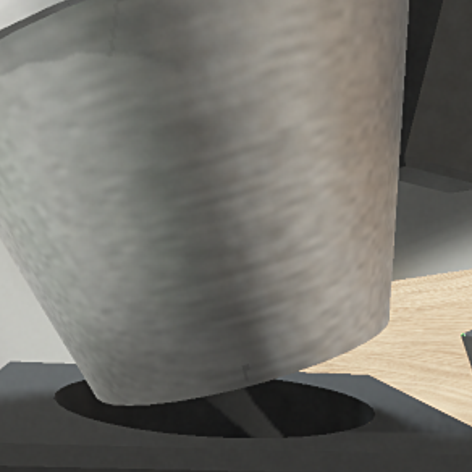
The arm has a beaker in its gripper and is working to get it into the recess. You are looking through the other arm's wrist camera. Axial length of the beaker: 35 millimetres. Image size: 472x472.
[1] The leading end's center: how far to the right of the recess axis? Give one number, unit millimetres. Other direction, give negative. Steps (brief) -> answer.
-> Leading end at [238, 352], recess at [214, 398]
Gap along the axis ≈ 5.9 mm
Pushed straight in, it lands at [235, 398]
Its miss has a component of 20.8 px to the right
Scale that way ≈ 7.93 px/mm
Offset = 20.8 / 7.93 = 2.6 mm
So: 2.6

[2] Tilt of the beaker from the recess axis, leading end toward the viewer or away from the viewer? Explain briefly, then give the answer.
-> If it were straight, the beaker would be seen about 83° from end-on
It's seen about 79° from end-on
Its rear end leans 83 - 79 = 4° toward the viewer, so its leading end points away from the viewer
So: away

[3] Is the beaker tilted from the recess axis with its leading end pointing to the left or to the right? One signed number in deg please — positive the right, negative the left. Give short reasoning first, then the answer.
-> Leading end at [238, 352]
30 mm back along its center line: [172, 93]
If it were straight, that would be at [255, 86]
The difference has a component of 81.7 px to the left
At about 8.93 px/mm, that's 81.7 / 8.93 = 9.1 mm
Its rear end leans asin(9.1 / 30) = 18° that way, so its leading end points to the right
So: 18

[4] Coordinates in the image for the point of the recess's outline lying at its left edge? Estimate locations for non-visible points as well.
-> [59, 389]

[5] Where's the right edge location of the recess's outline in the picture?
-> [371, 407]

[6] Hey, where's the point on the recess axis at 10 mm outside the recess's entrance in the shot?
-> [219, 317]

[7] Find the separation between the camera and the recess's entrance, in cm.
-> 8.5 cm

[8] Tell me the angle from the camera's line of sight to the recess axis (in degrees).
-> 79 degrees

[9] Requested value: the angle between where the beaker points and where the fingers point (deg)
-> 26 degrees

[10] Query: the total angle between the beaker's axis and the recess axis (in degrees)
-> 18 degrees
